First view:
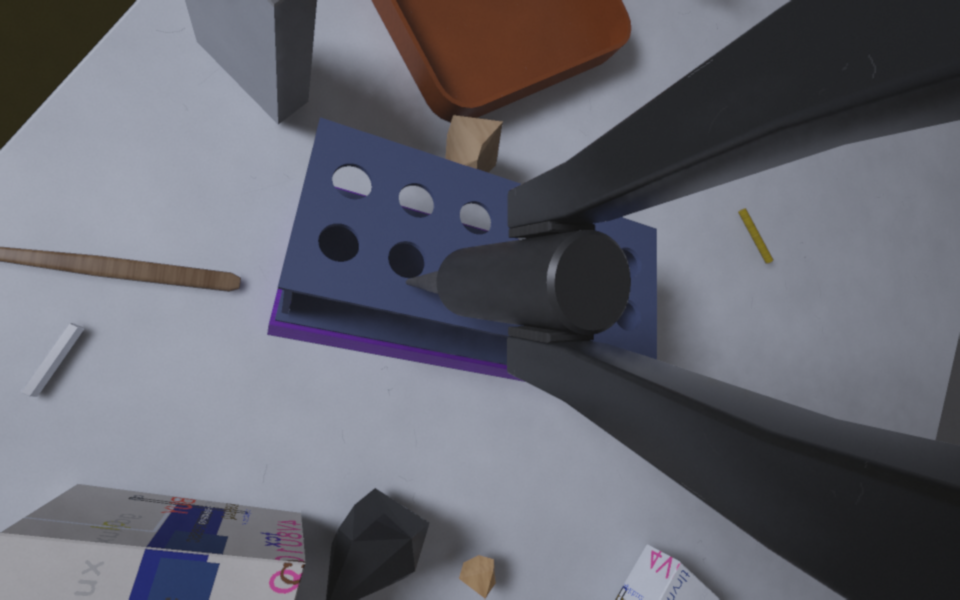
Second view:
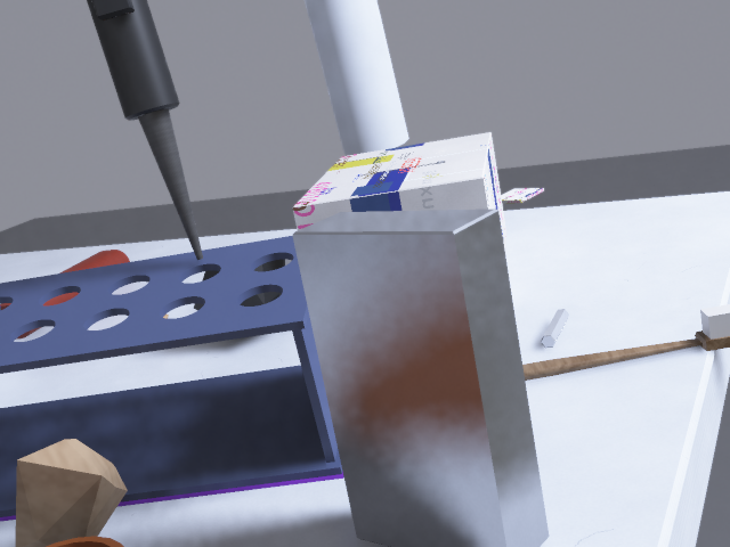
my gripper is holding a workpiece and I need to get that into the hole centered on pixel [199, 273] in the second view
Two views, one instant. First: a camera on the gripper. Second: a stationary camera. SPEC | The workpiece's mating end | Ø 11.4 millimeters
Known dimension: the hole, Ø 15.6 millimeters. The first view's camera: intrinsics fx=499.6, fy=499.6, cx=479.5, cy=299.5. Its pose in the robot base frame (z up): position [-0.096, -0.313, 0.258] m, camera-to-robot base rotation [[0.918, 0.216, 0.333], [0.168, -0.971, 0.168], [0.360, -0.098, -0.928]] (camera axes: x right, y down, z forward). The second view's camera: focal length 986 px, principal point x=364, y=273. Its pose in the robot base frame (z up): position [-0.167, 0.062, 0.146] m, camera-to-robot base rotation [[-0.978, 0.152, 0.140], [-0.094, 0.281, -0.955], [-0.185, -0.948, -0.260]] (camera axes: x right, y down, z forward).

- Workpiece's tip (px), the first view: x=408, y=282
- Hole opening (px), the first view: x=407, y=259
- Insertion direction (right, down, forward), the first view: [-0.38, 0.25, 0.89]
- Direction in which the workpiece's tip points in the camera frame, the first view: [-0.44, -0.03, 0.90]
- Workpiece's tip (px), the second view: x=200, y=259
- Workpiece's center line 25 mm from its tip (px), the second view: x=179, y=193
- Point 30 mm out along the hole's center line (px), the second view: x=176, y=195
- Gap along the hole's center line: 1.5 mm
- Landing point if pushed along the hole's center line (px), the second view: x=201, y=262
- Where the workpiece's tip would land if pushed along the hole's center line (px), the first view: x=407, y=283
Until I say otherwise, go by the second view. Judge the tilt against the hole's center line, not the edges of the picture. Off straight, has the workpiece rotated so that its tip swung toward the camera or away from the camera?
Toward the camera
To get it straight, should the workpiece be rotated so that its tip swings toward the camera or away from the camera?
Away from the camera
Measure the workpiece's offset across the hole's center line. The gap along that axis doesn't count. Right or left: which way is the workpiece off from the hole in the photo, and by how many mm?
Right, 1.6 mm
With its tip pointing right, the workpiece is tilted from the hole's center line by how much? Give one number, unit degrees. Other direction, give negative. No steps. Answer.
1
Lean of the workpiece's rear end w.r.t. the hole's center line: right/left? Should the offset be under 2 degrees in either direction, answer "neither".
neither
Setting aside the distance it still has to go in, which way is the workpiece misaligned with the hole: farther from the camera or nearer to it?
Farther
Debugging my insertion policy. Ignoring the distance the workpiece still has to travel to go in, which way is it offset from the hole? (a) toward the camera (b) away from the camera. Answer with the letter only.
b
